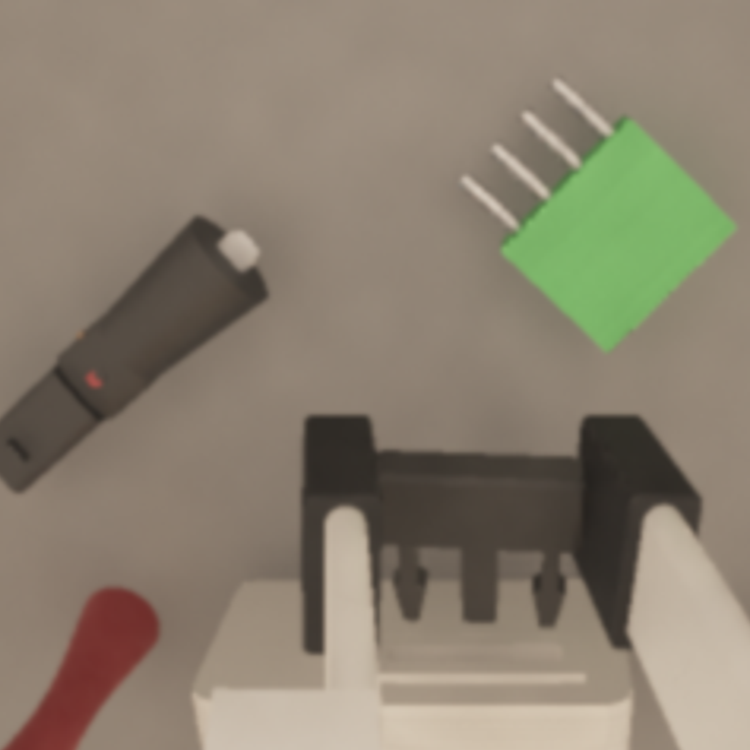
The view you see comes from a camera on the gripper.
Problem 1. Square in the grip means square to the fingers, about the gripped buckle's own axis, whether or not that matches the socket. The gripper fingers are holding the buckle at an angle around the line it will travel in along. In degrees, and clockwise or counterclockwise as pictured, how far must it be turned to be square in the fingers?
11 degrees, counterclockwise

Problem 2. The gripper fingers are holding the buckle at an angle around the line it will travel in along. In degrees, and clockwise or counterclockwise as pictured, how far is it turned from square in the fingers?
11 degrees, clockwise

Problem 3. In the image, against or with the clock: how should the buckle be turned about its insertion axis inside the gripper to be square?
against the clock

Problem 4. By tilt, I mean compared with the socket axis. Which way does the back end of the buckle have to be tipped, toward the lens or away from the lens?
Away from the lens

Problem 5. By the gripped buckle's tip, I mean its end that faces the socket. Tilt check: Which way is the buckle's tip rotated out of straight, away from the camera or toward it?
The tip is rotated 18° away from the camera.

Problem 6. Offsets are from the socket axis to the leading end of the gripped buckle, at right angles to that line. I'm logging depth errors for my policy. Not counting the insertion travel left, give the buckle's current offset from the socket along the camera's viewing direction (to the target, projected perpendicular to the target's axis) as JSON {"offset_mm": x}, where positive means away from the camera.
{"offset_mm": 1.9}

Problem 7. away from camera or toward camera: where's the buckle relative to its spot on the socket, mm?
away from camera, 1.9 mm

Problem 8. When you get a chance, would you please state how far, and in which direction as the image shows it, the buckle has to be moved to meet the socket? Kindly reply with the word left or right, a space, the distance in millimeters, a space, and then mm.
left 1.0 mm

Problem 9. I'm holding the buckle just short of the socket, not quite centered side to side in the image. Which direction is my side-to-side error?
Rightward.
